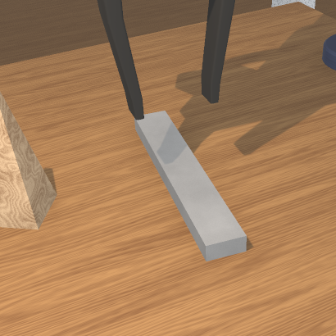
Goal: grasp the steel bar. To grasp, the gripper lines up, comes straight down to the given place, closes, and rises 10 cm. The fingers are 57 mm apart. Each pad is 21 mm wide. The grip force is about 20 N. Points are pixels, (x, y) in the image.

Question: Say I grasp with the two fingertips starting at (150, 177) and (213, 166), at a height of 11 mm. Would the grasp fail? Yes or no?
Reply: No
